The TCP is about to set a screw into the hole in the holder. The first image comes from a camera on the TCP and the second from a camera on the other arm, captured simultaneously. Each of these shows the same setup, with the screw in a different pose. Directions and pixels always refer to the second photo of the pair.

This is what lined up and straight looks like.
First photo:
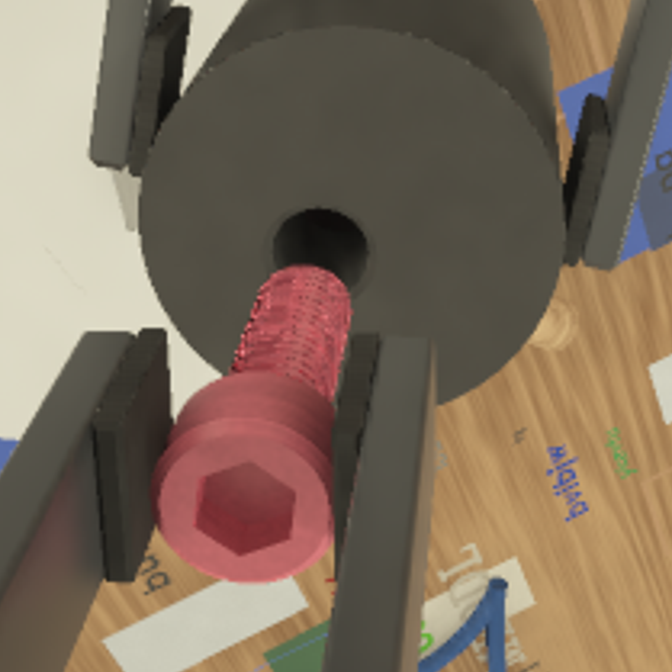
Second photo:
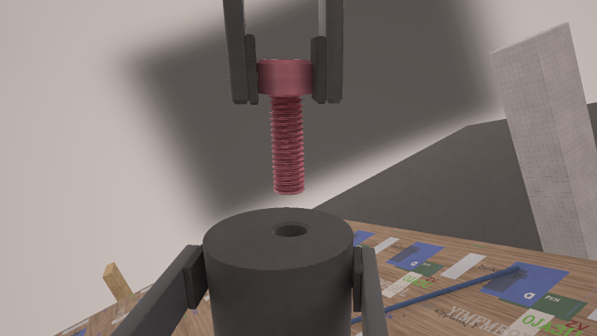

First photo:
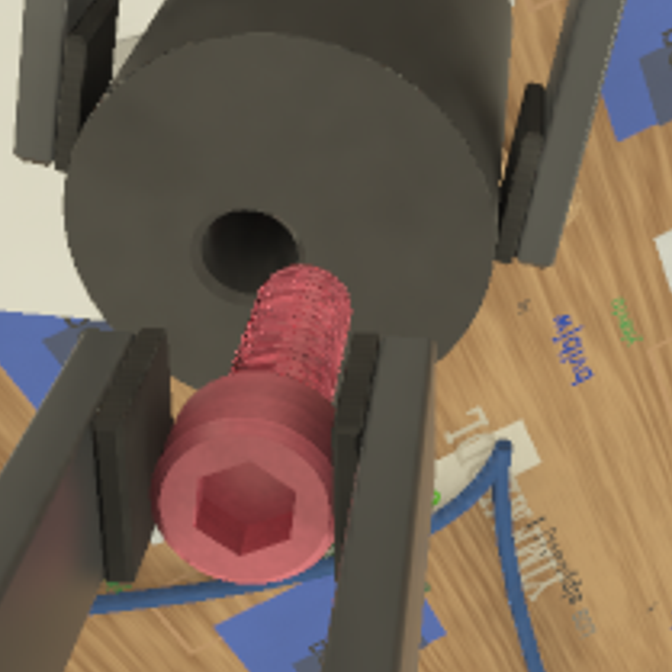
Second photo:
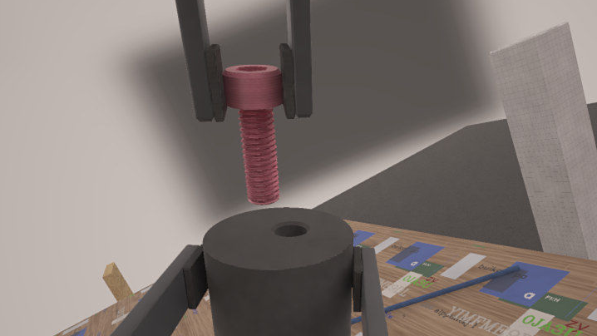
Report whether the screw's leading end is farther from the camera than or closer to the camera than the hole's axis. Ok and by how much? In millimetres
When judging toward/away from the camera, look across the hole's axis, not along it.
closer, 1 mm
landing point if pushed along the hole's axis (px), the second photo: (266, 231)

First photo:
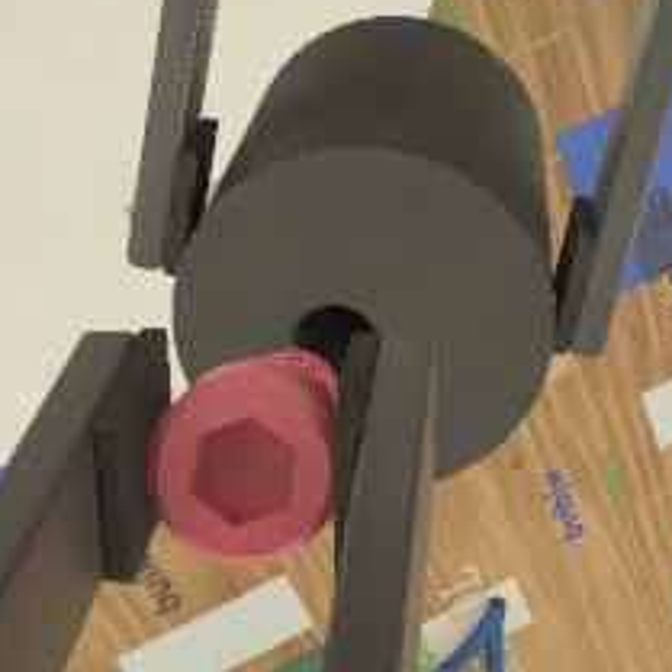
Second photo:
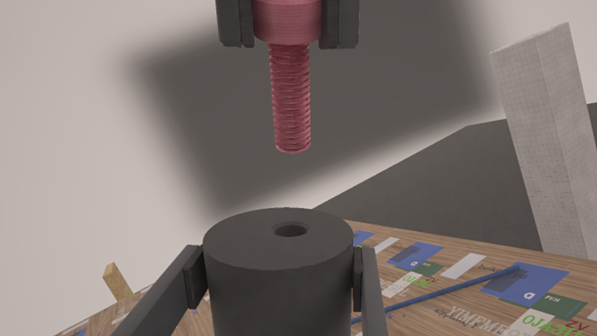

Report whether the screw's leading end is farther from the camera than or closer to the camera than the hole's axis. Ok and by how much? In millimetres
closer, 9 mm
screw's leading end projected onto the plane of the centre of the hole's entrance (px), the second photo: (295, 240)

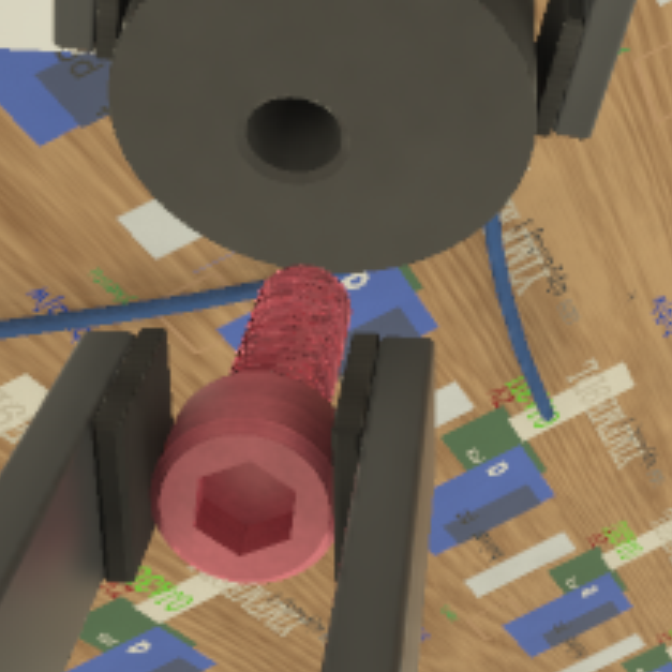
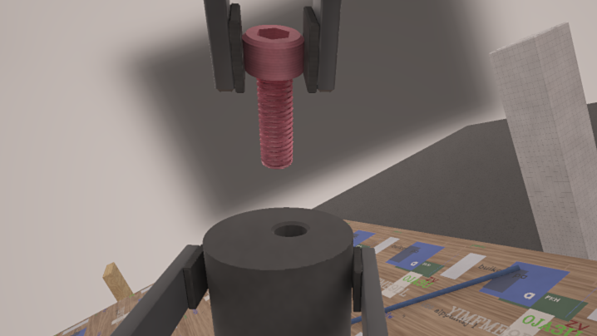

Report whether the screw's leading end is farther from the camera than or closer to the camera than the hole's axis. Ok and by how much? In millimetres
farther, 4 mm
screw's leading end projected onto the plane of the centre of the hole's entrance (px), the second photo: (280, 224)

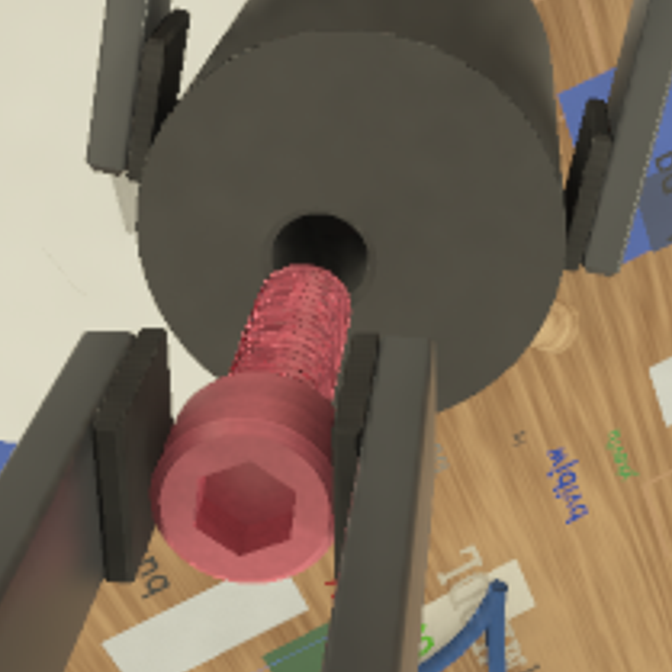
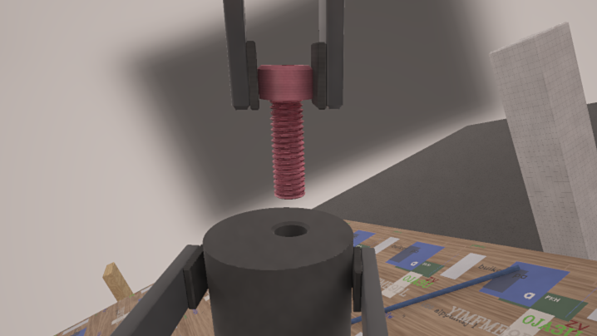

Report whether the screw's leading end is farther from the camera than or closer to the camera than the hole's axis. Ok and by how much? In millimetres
0 mm
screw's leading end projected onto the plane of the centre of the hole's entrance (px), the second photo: (291, 228)

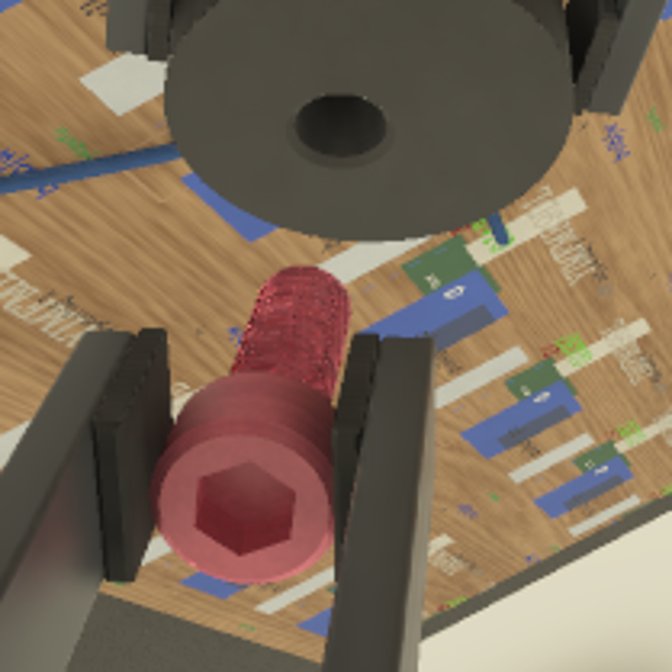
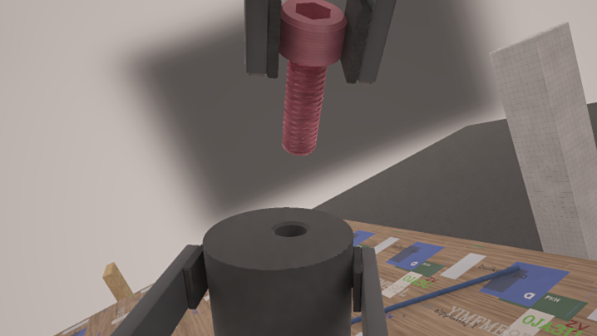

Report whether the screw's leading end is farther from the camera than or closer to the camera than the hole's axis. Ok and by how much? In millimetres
closer, 4 mm
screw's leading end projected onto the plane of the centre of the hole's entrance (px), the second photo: (301, 233)
